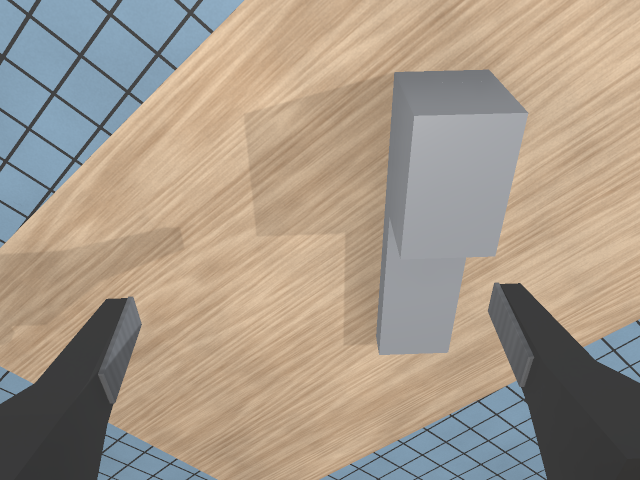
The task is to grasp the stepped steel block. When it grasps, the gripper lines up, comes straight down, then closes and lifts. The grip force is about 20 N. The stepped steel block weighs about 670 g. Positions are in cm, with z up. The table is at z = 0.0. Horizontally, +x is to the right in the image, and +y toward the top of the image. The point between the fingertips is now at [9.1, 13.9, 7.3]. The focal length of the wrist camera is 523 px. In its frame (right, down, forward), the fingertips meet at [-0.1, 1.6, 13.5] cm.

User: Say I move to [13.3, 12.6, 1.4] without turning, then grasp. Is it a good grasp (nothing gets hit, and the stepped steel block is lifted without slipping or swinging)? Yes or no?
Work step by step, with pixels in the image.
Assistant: Open fingertips: [302, 222] and [550, 213]
Their height above the table: 1.4 cm
Way in: clear.
The fingers overlap it by 2.3 cm from their tips.
Width at the pads: 3.1 cm
Once gripped, the pads press on it head-on.
Weight: about 670 g
Center of mass: [435, 208], 0.4 cm horizontally from the middle of where it's gripped
The pads can hold that.
Answer: Yes

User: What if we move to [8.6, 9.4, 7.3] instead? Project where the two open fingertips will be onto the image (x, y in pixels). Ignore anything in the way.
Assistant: [152, 417] and [447, 405]

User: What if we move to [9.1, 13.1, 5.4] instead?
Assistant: [159, 285] and [465, 274]

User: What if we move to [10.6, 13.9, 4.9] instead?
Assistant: [209, 253] and [517, 242]

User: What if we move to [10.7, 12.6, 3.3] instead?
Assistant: [225, 254] and [496, 244]
